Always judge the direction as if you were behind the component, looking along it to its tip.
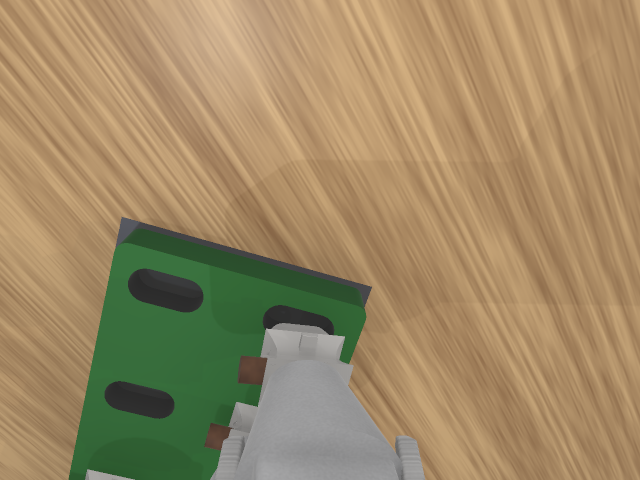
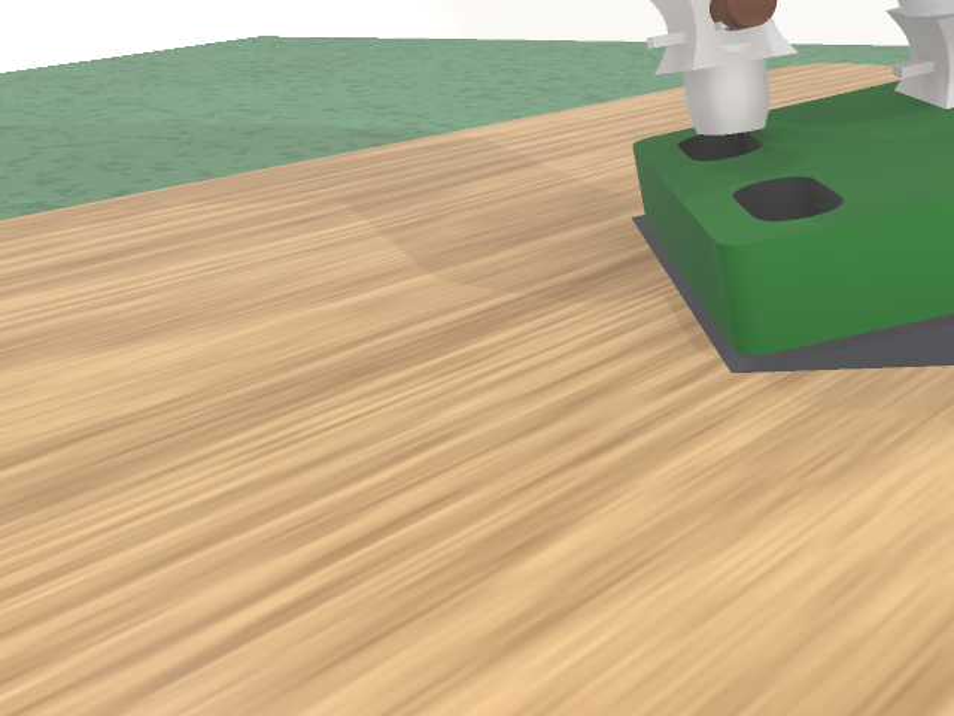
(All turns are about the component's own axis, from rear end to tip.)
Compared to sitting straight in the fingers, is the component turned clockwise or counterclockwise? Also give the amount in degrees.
12° clockwise
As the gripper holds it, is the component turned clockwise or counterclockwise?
clockwise
